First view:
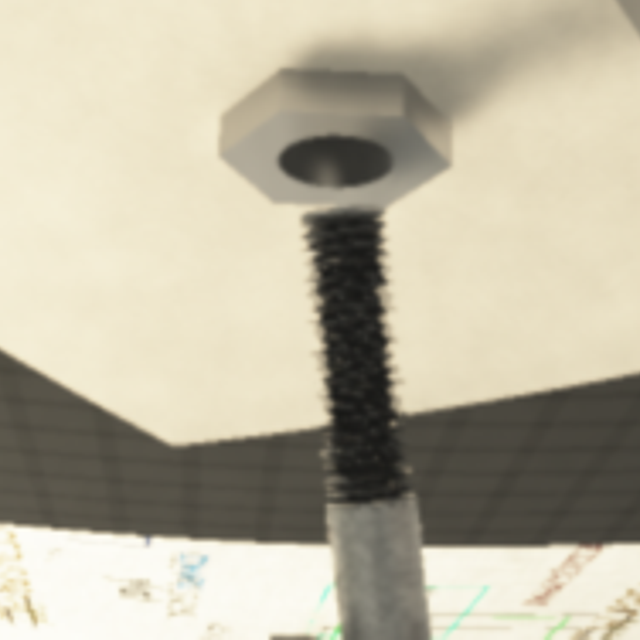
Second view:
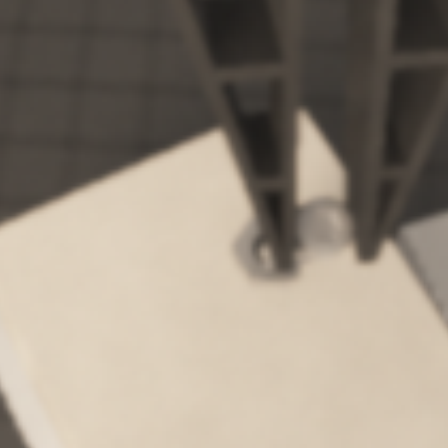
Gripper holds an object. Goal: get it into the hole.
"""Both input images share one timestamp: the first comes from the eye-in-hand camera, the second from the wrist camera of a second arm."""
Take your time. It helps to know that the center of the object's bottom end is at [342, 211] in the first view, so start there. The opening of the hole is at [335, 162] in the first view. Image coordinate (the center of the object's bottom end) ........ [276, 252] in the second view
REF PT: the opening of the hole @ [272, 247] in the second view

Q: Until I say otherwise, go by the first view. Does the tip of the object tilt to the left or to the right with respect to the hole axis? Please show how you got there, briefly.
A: Tip at [342, 211]
20 mm back along its center line: [372, 511]
If it were straight, that would be at [344, 501]
The difference has a component of 28.4 px to the right
At about 16.29 px/mm, that's 28.4 / 16.29 = 1.7 mm
Its back end leans asin(1.7 / 20) = 5° that way, so its tip points to the left
Answer: Left

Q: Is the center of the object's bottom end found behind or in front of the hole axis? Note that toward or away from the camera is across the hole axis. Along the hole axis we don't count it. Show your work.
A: The first view: tip at [342, 211], hole at [335, 162]
The second view: tip at [276, 252], hole at [272, 247]
Let g be the gap along the axis, d the offset away from the first view's camera, and s the offset to the right in the first view
s ≈ 0.4 mm
In the first view it looks 3.2 mm out along the axis: 0.89 g + 0.46 d = 3.2
In the second view it looks -0.7 mm out along the axis: 0.46 g - 0.87 d + 0.2 s = -0.7
Solving: g = 2.5 mm, d = 2.2 mm
Answer: Behind

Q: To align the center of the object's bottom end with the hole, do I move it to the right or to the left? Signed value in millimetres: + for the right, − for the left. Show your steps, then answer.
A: Tip at [342, 211], hole at [335, 162]
Gap along the axis ≈ 2.5 mm
Pushed straight in, it lands at [342, 178]
Its miss has a component of 6.8 px to the right
Scale that way ≈ 15.27 px/mm
Offset = 6.8 / 15.27 = 0.4 mm
Answer: -0.4

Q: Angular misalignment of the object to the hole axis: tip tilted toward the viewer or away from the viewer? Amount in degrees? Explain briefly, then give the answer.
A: If it were straight, the object would be seen about 64° from end-on
It's seen about 85° from end-on
Its back end leans 85 - 64 = 21° away from the viewer, so its tip points toward the viewer
Answer: Toward, 21°
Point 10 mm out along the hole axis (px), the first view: [335, 302]
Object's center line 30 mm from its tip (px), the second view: [314, 232]
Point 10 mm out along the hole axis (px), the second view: [277, 222]
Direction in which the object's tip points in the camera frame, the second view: [-0.12, 0.06, 0.99]
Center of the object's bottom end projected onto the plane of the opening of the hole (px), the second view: [275, 258]
